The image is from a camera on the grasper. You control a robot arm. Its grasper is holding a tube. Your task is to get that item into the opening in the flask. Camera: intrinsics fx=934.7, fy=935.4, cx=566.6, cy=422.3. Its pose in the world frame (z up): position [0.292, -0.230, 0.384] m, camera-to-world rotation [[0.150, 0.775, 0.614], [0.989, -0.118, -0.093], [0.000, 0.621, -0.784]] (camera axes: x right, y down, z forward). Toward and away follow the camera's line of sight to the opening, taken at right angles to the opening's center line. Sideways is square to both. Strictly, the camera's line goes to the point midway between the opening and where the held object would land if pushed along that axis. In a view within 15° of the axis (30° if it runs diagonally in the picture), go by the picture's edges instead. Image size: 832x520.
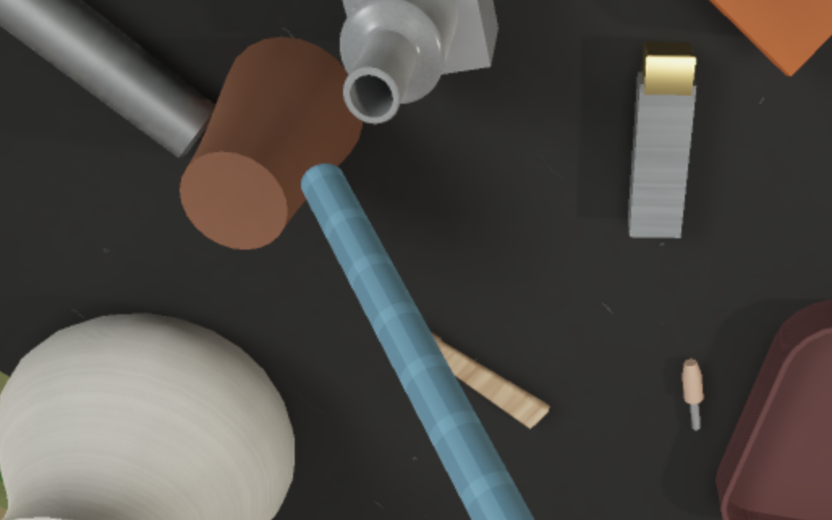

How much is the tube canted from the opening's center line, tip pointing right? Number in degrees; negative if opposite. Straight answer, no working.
-34
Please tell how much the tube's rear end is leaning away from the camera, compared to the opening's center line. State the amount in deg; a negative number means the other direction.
1
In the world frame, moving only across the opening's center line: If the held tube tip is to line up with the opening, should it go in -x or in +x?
-x
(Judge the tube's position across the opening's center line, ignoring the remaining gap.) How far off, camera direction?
10.2 mm too far from the camera.
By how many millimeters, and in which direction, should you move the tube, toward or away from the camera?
10.2 mm toward the camera
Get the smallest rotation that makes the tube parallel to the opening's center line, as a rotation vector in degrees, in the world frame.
[25, -23, 0]
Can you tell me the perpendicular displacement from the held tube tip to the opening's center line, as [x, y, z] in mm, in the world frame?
[-6.7, 7.9, 0.0]
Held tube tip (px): (322, 181)
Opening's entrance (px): (371, 96)
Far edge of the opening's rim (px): (362, 114)
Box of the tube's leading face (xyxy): [300, 163, 343, 198]
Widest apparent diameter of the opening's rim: 46 px
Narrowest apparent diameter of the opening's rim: 40 px
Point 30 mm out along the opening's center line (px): (349, 143)
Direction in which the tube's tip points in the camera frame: [-0.46, -0.76, 0.46]
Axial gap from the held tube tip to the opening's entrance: 32.5 mm
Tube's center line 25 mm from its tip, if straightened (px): (297, 232)
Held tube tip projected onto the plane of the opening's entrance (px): (348, 127)
